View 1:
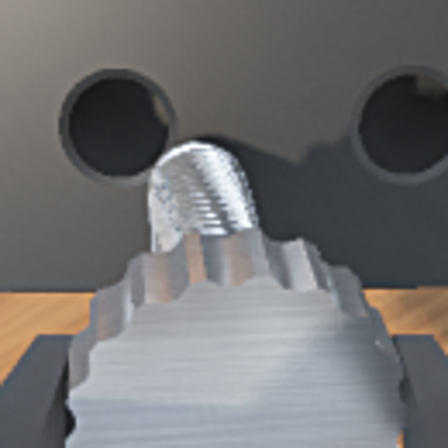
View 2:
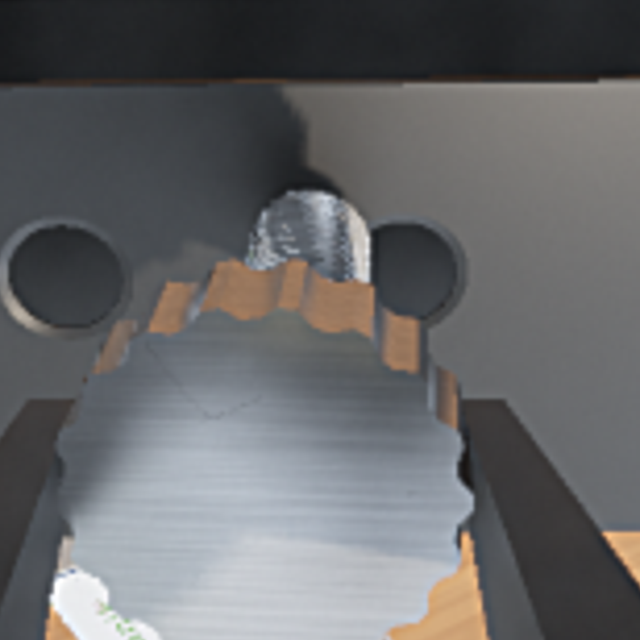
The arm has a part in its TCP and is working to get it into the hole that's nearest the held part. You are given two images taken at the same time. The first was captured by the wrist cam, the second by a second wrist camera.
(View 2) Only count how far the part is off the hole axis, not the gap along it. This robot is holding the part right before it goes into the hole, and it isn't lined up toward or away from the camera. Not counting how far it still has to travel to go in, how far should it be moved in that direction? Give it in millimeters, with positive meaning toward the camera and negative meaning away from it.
-12.1 mm

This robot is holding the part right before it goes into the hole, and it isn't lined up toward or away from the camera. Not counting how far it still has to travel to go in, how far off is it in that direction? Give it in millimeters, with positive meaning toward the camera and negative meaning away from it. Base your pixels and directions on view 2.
+12.1 mm

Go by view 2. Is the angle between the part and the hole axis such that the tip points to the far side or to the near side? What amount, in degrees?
far side, 7 degrees

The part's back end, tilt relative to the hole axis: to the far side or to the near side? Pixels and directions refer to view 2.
near side

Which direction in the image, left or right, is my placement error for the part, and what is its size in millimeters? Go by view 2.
Left, 14.4 mm

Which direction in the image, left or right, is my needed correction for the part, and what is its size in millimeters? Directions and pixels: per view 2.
Right, 14.4 mm

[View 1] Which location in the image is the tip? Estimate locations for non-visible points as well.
(197, 188)

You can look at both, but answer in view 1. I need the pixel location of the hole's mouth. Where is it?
(118, 129)

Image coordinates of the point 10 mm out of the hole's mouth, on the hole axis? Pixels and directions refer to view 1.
(114, 141)

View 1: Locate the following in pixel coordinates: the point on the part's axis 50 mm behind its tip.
(218, 307)

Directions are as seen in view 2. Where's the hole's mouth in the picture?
(399, 276)

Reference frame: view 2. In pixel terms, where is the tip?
(310, 244)

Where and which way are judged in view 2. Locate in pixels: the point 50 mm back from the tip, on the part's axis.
(286, 369)

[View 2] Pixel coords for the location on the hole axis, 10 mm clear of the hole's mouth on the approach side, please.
(404, 304)

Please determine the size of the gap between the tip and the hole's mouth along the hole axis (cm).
0.78 cm

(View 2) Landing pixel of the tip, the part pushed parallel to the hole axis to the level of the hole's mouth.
(309, 224)

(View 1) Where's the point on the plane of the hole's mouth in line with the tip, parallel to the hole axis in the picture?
(198, 178)

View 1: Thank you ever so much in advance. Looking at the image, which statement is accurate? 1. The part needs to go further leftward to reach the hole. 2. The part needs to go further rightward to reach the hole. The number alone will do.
1

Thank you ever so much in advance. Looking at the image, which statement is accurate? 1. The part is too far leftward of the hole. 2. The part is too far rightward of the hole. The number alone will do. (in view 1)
2

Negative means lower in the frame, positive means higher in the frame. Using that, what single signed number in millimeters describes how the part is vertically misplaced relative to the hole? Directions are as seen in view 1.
-10.0 mm
